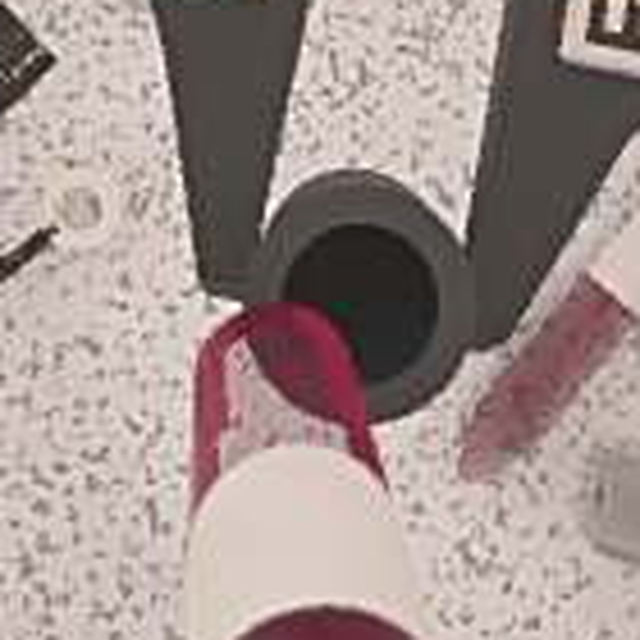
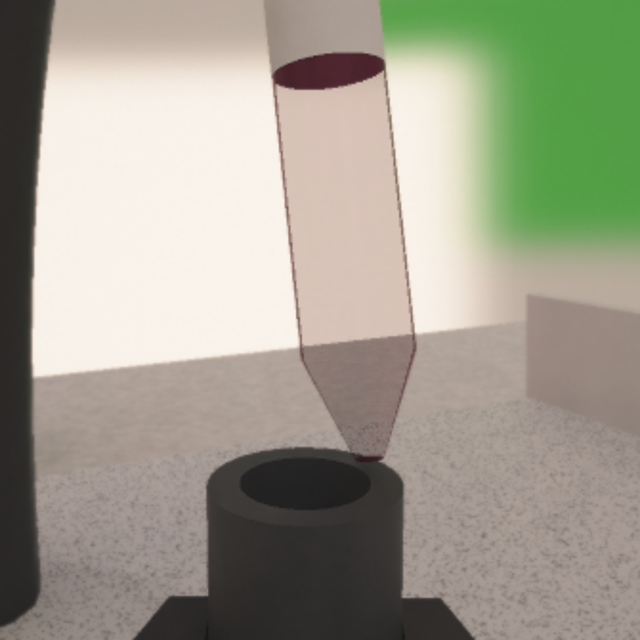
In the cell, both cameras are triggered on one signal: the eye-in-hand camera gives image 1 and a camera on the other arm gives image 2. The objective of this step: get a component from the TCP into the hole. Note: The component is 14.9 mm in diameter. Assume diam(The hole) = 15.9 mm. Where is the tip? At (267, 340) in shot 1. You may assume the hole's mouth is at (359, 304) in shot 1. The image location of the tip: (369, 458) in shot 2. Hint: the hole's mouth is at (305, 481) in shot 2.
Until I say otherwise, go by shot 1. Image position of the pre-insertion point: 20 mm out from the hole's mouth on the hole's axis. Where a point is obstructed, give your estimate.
(364, 329)
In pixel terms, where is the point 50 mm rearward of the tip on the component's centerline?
(296, 549)
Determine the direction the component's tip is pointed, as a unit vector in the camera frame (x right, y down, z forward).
[-0.10, -0.02, 1.00]
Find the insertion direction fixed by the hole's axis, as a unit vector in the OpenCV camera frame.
[-0.02, 0.14, 0.99]
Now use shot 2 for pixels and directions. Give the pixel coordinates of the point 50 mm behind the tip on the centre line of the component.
(328, 73)
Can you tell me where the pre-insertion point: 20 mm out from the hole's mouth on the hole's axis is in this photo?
(305, 318)
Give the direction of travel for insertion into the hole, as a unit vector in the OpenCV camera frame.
[0.00, 0.99, 0.10]
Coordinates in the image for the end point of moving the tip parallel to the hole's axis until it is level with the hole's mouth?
(369, 465)
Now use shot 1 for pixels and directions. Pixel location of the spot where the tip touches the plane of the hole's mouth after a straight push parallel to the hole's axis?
(268, 339)
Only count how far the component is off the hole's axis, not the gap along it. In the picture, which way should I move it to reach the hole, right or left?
right
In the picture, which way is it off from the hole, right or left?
left
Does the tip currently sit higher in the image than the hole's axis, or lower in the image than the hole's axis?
Lower
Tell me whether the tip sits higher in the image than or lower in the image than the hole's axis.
Lower
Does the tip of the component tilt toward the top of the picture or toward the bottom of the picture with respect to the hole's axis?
Up
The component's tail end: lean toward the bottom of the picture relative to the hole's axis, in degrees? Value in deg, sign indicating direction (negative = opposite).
9.0
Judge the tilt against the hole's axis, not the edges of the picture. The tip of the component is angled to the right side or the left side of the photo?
It is angled to the left side.
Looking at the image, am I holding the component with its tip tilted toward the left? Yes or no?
Yes
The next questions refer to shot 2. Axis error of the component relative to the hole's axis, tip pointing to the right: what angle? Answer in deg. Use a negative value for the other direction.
6.4
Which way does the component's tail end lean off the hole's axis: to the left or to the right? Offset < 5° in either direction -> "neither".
Left
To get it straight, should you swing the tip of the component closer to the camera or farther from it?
farther
